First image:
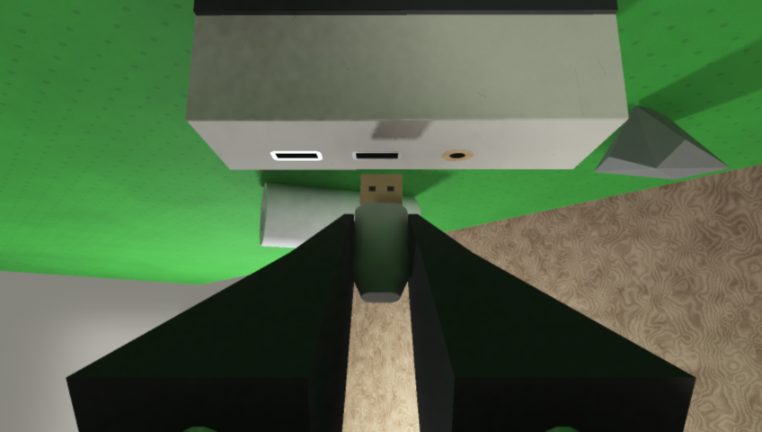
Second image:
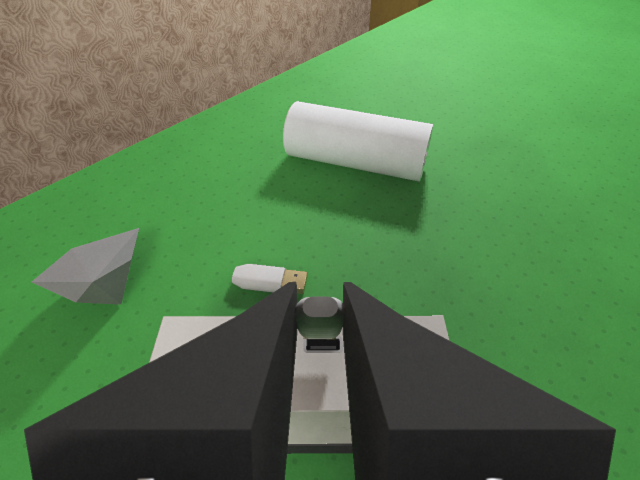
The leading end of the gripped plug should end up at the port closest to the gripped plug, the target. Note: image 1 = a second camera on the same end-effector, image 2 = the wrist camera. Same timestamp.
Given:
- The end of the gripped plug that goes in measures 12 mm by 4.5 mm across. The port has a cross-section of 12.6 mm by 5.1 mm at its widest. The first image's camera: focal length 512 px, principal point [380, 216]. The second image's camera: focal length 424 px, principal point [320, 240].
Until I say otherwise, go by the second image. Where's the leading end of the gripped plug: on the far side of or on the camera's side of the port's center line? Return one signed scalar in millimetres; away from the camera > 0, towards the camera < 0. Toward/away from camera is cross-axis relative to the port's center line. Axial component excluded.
0.5
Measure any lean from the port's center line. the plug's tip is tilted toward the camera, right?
no
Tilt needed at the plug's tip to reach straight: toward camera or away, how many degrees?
Toward, 22°
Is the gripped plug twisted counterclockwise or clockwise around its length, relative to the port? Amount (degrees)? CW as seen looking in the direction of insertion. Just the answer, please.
0°
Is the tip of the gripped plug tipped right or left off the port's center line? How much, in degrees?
0°
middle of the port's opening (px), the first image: [377, 155]
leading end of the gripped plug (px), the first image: [381, 178]
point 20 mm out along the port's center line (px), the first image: [376, 221]
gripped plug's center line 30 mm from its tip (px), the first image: [380, 267]
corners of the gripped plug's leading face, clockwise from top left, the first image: [360, 173], [402, 173], [401, 183], [361, 183]
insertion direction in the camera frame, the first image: [0.00, -0.97, 0.24]
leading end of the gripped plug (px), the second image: [319, 333]
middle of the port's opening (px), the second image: [323, 344]
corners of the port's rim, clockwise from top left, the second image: [306, 338], [339, 338], [340, 350], [306, 350]
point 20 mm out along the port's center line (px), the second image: [323, 313]
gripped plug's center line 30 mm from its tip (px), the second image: [320, 313]
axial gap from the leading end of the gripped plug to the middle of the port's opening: 6.9 mm
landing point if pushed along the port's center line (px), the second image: [319, 343]
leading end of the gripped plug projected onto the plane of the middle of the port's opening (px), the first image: [381, 156]
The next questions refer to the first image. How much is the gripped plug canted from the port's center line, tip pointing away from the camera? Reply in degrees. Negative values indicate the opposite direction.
22
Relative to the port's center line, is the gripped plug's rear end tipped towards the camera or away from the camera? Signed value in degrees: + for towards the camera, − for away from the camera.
22
